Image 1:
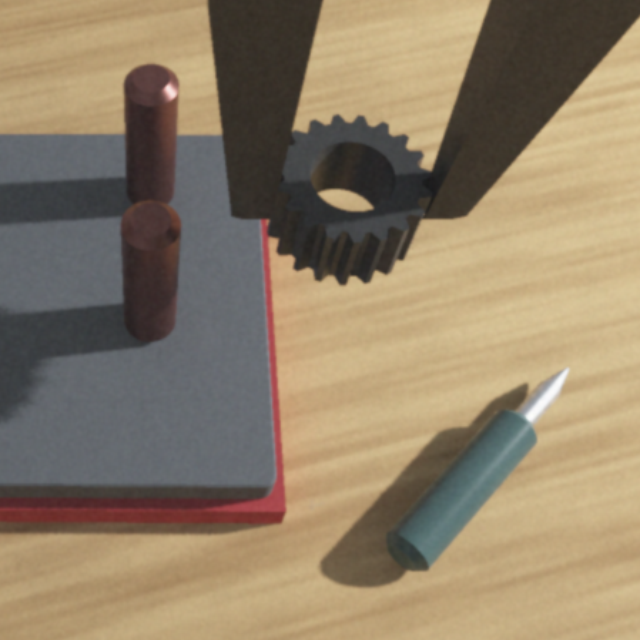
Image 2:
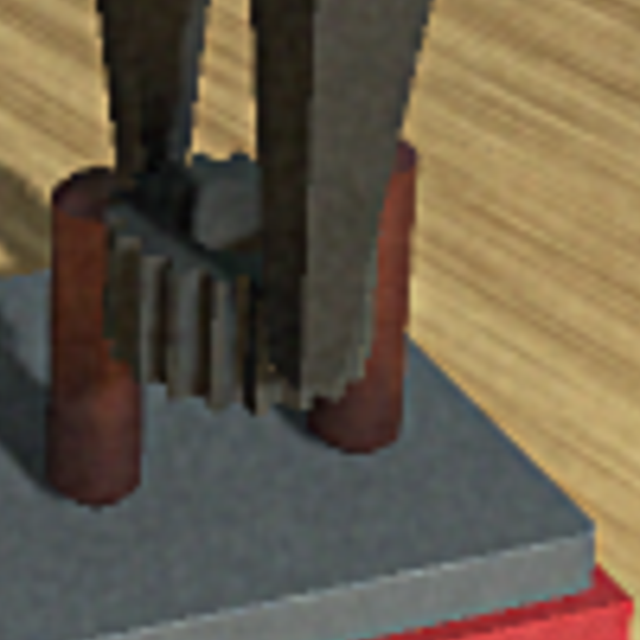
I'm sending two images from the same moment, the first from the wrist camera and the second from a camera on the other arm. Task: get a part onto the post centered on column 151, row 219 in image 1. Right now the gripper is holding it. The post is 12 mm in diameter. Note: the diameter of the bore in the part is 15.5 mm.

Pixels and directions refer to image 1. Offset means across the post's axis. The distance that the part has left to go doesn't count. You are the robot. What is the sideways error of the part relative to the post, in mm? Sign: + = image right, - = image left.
+36.0 mm

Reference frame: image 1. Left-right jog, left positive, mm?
36.0 mm
